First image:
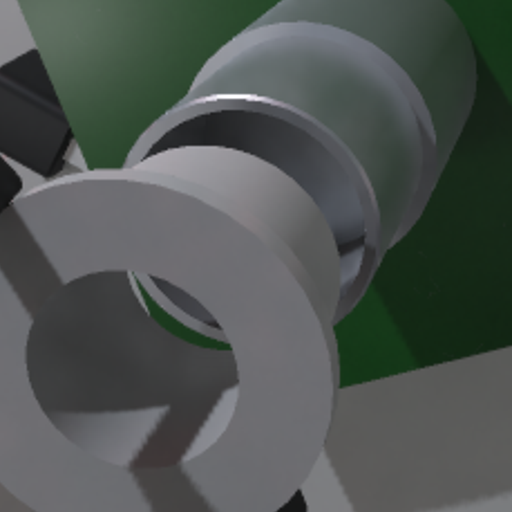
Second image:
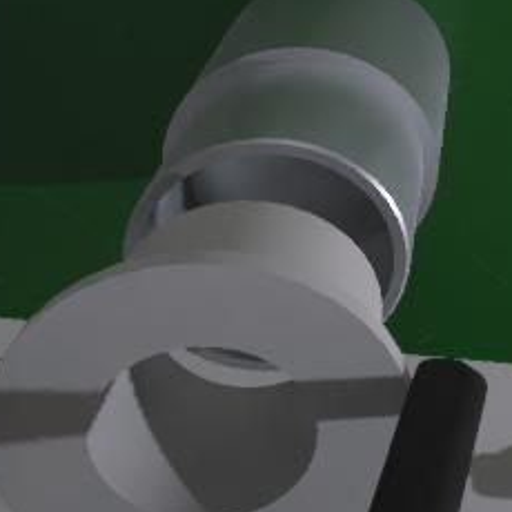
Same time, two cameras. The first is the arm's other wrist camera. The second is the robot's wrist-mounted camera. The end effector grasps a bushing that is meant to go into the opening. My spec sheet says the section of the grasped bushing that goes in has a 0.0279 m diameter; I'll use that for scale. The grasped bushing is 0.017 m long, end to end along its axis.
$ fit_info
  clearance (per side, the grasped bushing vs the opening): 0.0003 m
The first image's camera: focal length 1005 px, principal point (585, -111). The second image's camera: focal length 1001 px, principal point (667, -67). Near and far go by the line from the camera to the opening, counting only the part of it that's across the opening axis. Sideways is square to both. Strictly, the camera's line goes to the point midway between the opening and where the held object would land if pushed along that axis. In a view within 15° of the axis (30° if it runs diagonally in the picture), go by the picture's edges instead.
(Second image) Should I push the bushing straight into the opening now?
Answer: Yes. It's lined up and straight, so push it straight in.
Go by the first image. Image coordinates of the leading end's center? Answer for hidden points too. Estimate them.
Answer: (215, 266)
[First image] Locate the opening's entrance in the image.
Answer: (245, 225)
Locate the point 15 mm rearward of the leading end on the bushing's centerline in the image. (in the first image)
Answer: (145, 354)
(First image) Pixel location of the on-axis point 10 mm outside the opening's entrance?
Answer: (207, 273)
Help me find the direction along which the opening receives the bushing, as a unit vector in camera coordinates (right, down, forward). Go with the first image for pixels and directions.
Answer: [0.08, -0.18, 0.98]
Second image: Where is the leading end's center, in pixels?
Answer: (250, 311)
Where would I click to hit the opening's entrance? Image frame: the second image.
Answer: (269, 261)
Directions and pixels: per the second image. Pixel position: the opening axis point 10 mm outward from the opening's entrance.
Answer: (248, 318)
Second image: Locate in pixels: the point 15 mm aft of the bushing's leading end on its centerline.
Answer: (212, 416)
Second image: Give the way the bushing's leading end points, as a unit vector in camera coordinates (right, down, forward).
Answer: [-0.15, -0.31, 0.94]
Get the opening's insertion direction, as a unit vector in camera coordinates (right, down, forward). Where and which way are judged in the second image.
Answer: [-0.15, -0.31, 0.94]
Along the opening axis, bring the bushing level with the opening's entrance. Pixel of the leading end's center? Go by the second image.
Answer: (268, 263)
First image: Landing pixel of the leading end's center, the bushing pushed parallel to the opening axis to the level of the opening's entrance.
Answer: (247, 225)
